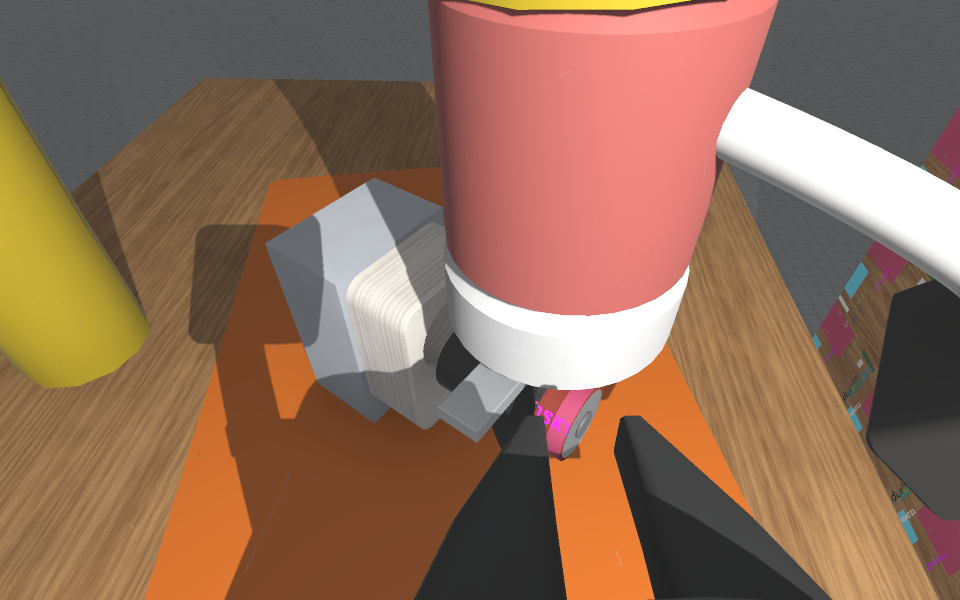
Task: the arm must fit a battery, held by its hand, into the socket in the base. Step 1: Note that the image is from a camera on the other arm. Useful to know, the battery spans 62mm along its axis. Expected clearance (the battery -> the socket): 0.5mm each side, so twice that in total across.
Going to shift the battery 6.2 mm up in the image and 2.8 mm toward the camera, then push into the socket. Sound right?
Yes. It's already straight, so go ahead.
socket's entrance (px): [450, 330]
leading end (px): [459, 352]
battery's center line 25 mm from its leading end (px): [506, 379]
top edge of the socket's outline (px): [469, 297]
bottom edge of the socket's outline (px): [431, 364]
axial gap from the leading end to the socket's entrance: 7.6 mm
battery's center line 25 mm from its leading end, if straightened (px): [506, 379]
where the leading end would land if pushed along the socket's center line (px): [446, 344]
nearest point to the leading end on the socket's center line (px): [464, 338]
